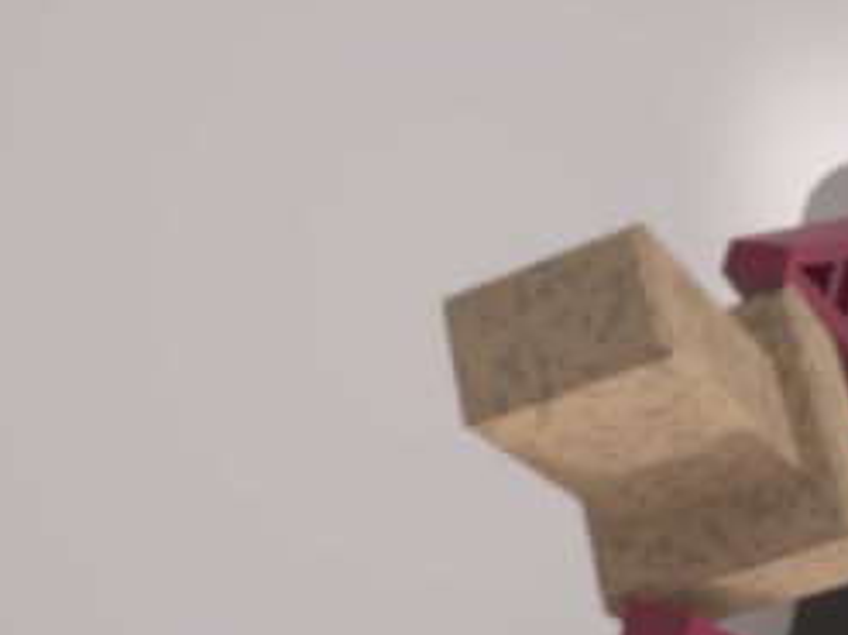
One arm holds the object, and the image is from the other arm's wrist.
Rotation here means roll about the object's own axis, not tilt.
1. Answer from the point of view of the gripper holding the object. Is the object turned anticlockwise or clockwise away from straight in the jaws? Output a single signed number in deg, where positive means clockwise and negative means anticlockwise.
30
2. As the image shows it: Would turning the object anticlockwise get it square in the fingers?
no
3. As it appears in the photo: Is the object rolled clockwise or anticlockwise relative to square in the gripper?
anticlockwise
